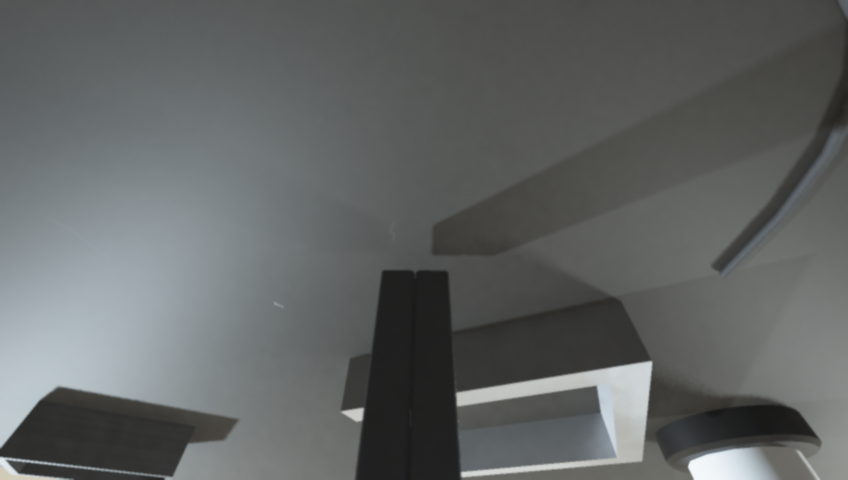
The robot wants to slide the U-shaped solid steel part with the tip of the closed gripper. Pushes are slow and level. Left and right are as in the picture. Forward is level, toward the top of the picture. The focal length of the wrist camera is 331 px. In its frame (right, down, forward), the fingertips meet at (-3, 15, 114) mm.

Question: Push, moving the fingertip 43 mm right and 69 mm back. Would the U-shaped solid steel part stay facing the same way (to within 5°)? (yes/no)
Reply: yes

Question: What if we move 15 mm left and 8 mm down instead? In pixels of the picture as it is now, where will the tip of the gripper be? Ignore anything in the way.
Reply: (375, 266)

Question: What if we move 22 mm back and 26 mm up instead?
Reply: (414, 384)
